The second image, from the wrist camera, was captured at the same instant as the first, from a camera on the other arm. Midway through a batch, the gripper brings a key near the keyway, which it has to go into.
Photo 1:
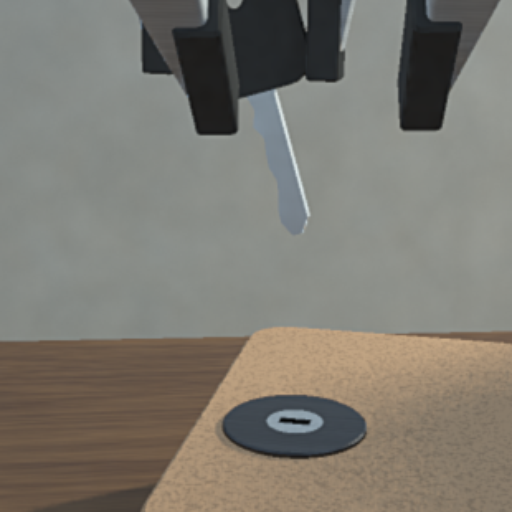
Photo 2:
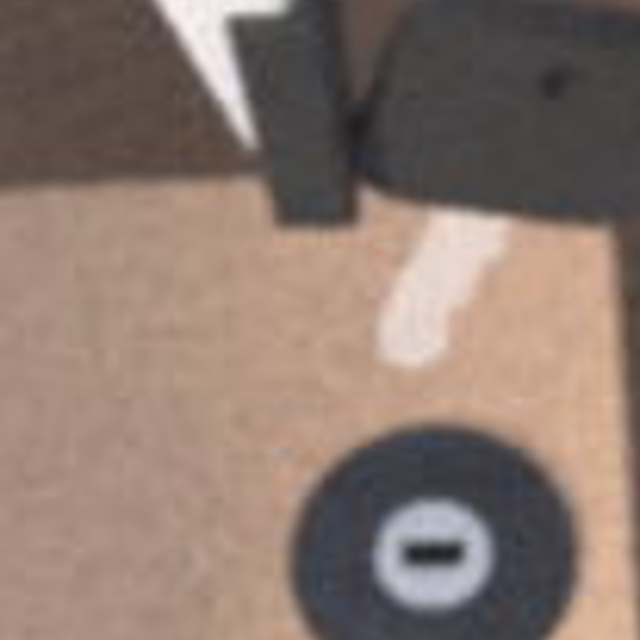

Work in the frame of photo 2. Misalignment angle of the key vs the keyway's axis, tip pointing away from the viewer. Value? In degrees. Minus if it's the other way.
+4
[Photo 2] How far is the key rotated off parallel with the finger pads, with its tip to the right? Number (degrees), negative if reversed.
-17
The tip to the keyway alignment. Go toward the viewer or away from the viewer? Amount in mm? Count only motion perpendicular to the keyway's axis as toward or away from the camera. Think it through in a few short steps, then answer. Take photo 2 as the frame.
Photo 2: tip at (404, 355), keyway at (433, 554)
Photo 1: tip at (298, 233), keyway at (294, 421)
Let g be the gap along the axis, d the offset away from photo 2's camera, and s the offset to the right in photo 2
s ≈ 0.3 mm
In photo 2 it looks 17.7 mm out along the axis: 0.37 g + 0.93 d = 17.7
In photo 1 it looks 37.4 mm out along the axis: 0.91 g - 0.41 d + 0.01 s = 37.4
Solving: g = 42.1 mm, d = 2.3 mm
Answer: Toward, 2.3 mm
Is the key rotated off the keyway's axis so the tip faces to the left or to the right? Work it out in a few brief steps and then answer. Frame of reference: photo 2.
Tip at (404, 355)
50 mm back along its center line: (579, 37)
If it were straight, that would be at (350, 5)
The difference has a component of 222.5 px to the right
At about 15.34 px/mm, that's 222.5 / 15.34 = 14.5 mm
Its tail end leans asin(14.5 / 50) = 17° that way, so its tip points to the left
Answer: Left
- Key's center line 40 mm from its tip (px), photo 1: (244, 34)
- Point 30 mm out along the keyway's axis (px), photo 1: (298, 287)
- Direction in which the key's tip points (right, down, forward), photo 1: [0.26, 0.94, 0.21]
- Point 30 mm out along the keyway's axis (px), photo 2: (414, 438)
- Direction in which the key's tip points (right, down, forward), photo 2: [-0.28, 0.33, 0.90]
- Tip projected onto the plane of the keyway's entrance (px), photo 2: (432, 532)
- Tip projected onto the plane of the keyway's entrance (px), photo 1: (293, 426)
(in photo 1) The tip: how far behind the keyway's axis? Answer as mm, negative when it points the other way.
-2.5
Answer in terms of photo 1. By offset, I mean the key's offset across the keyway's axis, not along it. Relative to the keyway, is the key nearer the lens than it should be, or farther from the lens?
Nearer
